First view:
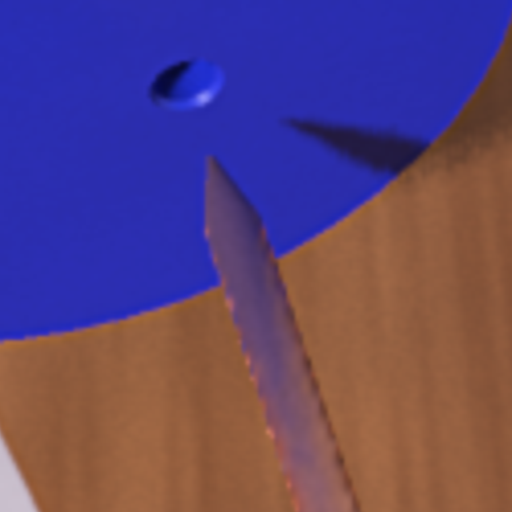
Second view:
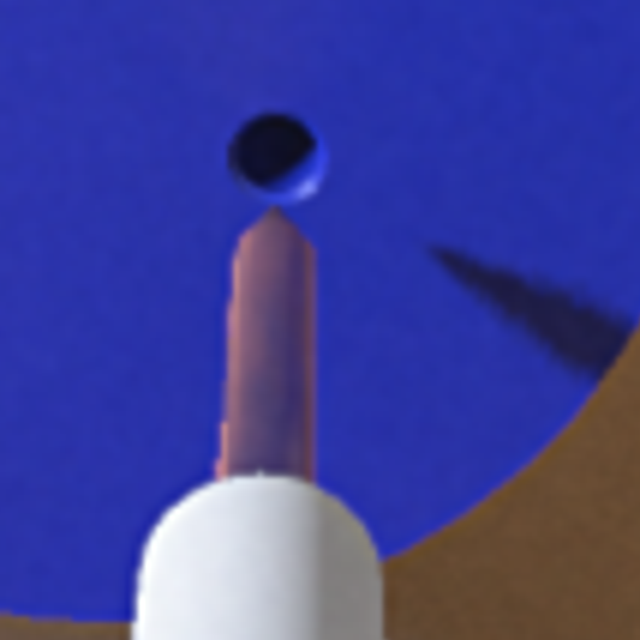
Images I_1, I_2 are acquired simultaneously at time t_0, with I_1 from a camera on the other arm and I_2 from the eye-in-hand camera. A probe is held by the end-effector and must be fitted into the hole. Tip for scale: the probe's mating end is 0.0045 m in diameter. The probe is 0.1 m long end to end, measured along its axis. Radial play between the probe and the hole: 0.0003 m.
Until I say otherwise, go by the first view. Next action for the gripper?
It's lined up and straight, so slide it straight in.
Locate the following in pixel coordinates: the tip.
(210, 157)
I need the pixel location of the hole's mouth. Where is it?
(186, 85)
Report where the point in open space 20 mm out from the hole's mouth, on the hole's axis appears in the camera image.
(254, 286)
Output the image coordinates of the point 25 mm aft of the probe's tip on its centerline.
(297, 420)
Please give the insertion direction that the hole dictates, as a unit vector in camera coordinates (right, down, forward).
[-0.17, -0.71, 0.68]
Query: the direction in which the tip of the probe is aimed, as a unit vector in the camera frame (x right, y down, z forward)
[-0.17, -0.71, 0.68]
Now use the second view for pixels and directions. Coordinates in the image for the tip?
(276, 211)
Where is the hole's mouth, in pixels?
(277, 157)
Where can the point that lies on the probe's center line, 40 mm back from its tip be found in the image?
(261, 591)
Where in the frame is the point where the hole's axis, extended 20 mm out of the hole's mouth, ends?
(272, 306)
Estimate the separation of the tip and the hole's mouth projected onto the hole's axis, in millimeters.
7 mm
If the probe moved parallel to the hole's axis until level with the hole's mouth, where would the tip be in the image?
(278, 161)
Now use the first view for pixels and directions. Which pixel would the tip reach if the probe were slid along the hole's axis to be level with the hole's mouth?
(187, 87)
